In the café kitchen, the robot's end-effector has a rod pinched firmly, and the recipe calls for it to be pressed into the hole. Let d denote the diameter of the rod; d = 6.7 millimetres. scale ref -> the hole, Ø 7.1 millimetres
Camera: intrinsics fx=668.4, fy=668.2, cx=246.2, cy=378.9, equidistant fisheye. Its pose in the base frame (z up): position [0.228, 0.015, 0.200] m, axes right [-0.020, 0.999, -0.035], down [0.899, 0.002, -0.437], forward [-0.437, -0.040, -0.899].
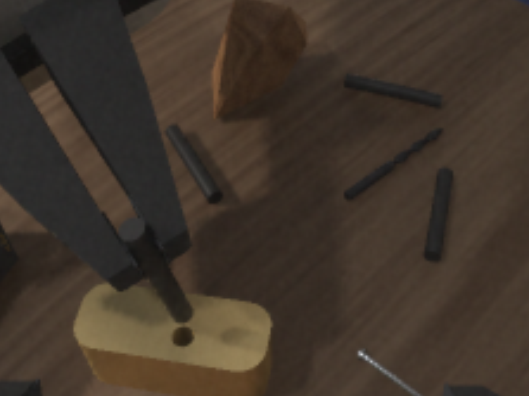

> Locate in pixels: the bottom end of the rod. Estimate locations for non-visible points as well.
[182, 313]

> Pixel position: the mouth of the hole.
[183, 336]

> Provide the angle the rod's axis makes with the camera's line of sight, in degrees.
31

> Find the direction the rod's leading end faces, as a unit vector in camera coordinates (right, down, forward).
[0.18, 0.36, 0.92]

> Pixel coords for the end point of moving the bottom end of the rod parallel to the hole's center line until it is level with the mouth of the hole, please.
[186, 330]

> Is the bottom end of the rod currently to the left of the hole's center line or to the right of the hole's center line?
right

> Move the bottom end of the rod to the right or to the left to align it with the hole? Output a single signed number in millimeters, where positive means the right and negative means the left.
-1.4

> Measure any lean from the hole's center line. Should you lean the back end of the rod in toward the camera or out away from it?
away

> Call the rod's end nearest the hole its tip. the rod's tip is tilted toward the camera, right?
no

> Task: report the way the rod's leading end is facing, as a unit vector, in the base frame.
[-0.08, 0.15, -0.99]

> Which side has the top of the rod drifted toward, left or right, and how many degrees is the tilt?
Left, 9°

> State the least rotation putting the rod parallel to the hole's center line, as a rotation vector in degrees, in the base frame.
[-8, -5, 0]

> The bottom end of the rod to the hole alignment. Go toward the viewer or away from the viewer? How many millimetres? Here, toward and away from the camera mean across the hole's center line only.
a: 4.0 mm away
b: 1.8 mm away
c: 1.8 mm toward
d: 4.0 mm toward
c
